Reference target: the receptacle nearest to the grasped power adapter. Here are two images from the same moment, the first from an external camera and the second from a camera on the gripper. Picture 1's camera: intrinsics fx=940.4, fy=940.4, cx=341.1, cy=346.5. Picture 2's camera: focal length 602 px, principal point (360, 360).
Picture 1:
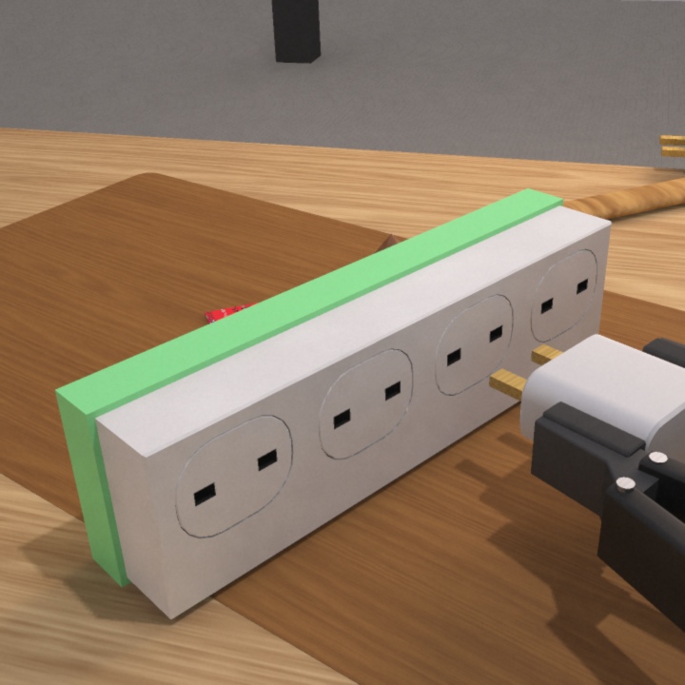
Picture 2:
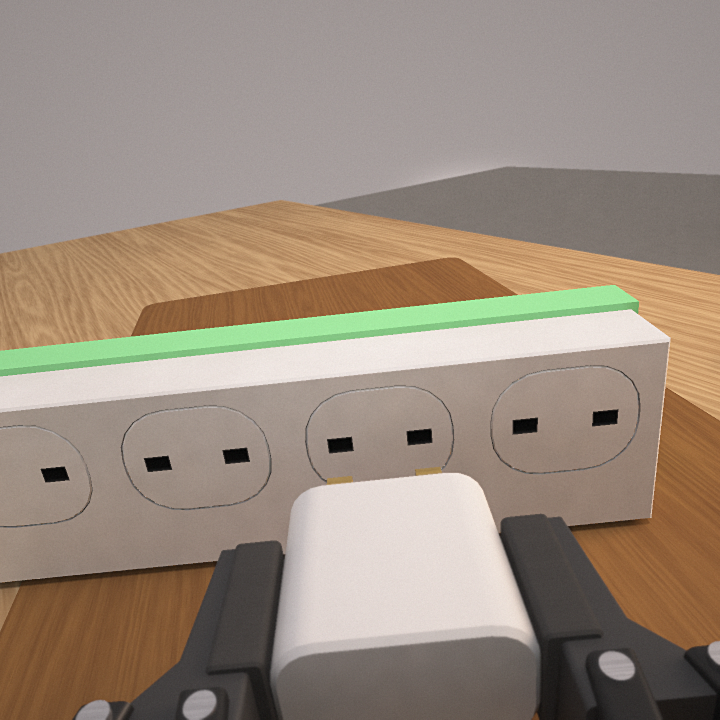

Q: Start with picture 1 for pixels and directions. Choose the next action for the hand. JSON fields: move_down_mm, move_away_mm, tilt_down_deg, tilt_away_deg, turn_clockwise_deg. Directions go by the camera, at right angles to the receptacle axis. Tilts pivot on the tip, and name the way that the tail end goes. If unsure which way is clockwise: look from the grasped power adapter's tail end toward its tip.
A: {"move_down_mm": -0.1, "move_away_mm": -0.2, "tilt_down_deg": 0, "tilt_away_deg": 0, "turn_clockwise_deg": 0}
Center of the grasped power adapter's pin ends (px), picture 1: (515, 364)
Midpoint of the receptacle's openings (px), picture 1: (475, 345)
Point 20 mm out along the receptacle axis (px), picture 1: (521, 366)
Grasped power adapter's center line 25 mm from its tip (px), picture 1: (579, 392)
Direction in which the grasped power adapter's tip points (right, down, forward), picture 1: [-0.68, -0.35, 0.65]
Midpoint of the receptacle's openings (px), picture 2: (379, 441)
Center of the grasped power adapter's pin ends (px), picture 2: (384, 478)
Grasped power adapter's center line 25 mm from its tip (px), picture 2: (391, 545)
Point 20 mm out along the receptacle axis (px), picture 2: (384, 483)
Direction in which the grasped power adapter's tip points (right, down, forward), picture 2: [-0.03, -0.39, 0.92]
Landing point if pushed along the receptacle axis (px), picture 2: (380, 441)
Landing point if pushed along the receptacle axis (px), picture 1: (475, 345)
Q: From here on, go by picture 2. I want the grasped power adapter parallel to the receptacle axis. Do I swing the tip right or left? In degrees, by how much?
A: 0 deg
